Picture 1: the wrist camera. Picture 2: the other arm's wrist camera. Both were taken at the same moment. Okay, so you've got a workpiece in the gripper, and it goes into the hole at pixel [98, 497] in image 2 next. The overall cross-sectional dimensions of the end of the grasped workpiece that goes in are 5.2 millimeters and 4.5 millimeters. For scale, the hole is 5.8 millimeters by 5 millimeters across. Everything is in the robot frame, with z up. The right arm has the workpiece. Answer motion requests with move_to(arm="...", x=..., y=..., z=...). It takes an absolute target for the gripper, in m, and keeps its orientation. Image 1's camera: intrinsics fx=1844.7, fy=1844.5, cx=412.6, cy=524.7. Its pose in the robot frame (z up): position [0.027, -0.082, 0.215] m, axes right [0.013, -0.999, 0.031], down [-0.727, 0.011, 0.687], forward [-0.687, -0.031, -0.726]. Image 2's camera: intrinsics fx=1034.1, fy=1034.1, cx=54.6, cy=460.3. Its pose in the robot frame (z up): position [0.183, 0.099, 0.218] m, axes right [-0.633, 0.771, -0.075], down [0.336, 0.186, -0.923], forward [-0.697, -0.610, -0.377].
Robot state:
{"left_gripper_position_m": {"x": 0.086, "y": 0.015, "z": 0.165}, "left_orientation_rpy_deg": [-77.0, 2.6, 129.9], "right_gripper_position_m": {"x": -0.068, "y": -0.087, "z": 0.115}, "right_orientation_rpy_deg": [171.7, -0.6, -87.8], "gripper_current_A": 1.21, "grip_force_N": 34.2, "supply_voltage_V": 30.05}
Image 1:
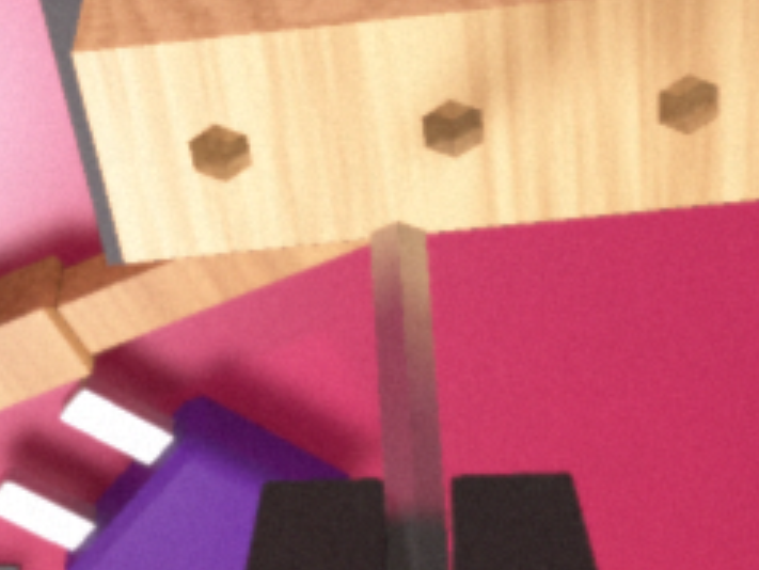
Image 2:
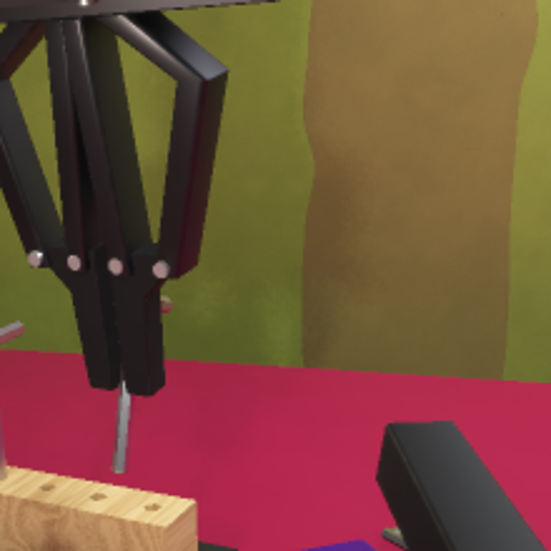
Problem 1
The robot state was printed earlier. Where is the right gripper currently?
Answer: {"x": -0.068, "y": -0.087, "z": 0.115}
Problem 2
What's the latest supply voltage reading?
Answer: 30.05 V
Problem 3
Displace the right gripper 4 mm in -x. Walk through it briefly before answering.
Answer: Now at {"x": -0.068, "y": -0.087, "z": 0.115}
Move by {"x": -0.004, "y": 0.000, "z": 0.000}
x: -0.068 - 0.004 = -0.072
y: -0.087 + 0.000 = -0.087
z: 0.115 + 0.000 = 0.115
Final answer: move_to(arm="right", x=-0.072, y=-0.087, z=0.115)
